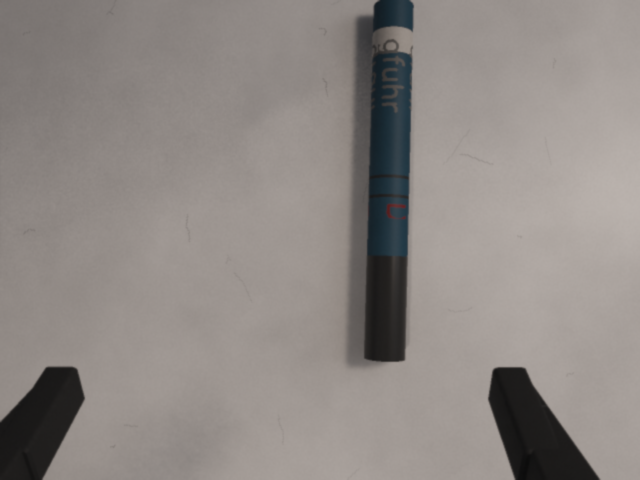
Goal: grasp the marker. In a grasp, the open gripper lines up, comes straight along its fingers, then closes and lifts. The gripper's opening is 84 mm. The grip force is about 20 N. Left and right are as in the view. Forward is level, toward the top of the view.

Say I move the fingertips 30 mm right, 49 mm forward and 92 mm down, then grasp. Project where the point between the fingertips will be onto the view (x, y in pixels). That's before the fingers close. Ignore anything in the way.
[387, 198]

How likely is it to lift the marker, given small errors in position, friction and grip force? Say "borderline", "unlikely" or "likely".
unlikely
